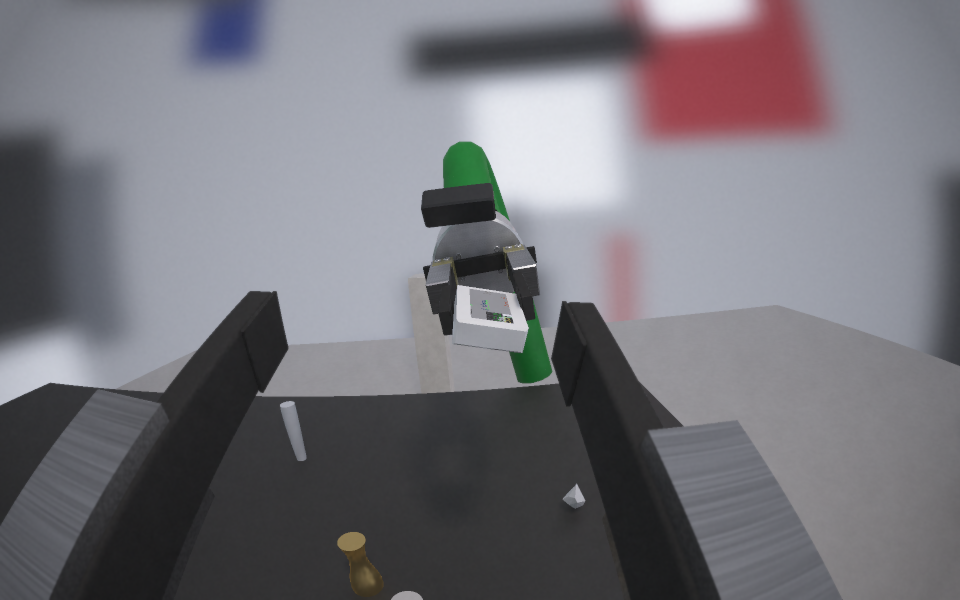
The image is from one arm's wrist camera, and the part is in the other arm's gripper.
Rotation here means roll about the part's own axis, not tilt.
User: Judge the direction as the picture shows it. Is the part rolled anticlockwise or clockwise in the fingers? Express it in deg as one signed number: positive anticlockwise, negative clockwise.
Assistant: -20
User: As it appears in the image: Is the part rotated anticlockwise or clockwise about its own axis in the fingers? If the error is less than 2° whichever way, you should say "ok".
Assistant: clockwise
